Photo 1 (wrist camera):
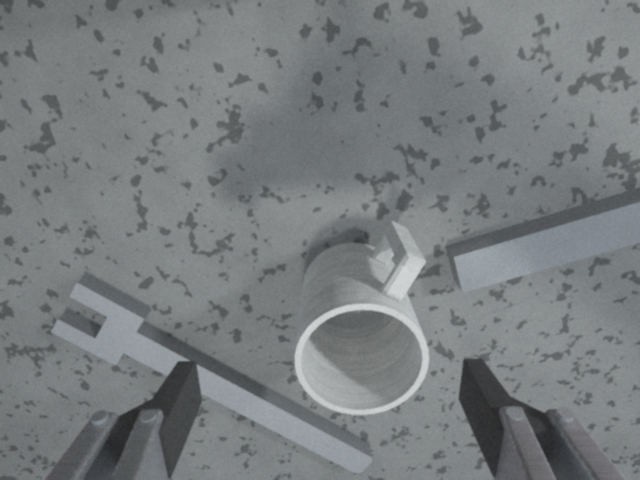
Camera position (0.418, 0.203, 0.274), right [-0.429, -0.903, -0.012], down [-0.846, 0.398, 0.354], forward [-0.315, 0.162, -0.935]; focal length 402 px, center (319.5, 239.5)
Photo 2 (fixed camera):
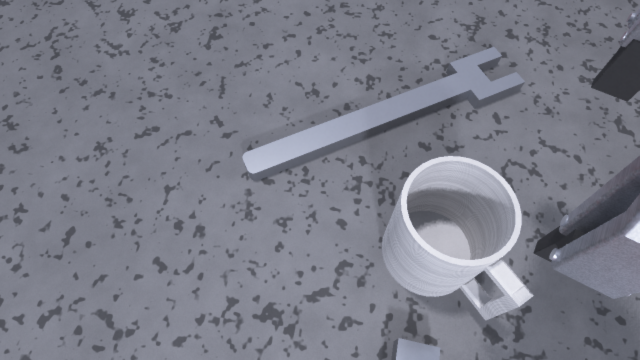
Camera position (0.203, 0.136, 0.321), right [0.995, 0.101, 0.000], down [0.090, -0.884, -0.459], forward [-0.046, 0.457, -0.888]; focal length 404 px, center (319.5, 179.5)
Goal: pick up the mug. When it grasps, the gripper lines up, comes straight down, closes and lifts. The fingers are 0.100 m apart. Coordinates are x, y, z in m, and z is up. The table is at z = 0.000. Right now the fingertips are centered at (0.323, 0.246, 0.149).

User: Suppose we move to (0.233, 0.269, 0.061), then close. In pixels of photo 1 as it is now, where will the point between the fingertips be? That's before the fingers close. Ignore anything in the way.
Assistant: (353, 401)

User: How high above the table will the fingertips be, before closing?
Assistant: 0.061 m

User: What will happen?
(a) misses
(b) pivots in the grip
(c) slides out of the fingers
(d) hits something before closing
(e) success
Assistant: a

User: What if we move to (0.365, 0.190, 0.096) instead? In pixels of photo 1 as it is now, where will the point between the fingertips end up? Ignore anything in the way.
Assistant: (401, 189)

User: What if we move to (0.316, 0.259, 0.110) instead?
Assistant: (309, 345)

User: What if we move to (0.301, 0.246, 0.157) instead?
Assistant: (353, 436)

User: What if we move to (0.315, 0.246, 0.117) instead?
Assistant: (335, 345)
